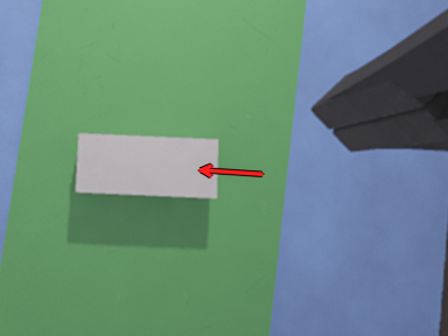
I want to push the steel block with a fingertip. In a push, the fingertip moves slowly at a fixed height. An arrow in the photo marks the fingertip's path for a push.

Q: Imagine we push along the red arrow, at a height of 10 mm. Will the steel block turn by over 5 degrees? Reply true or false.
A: false
